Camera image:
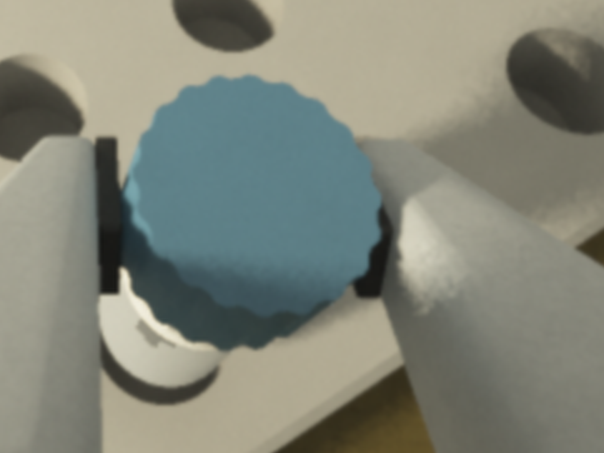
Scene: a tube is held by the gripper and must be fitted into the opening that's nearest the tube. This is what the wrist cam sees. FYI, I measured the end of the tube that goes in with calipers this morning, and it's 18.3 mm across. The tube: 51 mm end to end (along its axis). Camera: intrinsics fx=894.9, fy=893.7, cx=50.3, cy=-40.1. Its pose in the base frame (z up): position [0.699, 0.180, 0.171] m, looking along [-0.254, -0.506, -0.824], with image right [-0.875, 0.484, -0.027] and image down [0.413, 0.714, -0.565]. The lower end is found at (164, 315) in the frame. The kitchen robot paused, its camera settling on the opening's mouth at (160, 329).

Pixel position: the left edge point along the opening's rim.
(91, 329)
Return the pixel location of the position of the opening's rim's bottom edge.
(165, 405)
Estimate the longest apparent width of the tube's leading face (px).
127 px
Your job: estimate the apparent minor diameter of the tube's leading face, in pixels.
115 px
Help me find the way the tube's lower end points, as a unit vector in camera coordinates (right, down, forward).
[-0.06, 0.56, 0.82]
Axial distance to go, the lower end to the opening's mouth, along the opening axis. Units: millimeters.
Hard to tell from nearly end-on: about 1 to 16 mm. A side view would settle it.
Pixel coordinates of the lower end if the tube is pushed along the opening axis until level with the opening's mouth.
(159, 330)
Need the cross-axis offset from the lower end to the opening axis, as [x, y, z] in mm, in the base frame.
[-0.2, -0.1, 0.0]
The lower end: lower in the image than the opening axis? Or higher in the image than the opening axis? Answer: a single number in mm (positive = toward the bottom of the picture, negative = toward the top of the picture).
0.2
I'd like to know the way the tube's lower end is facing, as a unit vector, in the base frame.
[0.08, -0.05, -1.00]
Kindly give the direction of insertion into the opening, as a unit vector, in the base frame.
[0.00, 0.00, -1.00]
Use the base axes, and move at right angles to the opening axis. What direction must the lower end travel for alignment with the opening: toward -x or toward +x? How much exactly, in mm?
-x, 0.2 mm
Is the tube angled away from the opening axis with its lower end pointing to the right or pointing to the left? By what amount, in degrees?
left, 5 deg
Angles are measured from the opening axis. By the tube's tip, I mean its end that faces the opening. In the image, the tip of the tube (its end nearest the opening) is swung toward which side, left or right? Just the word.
left
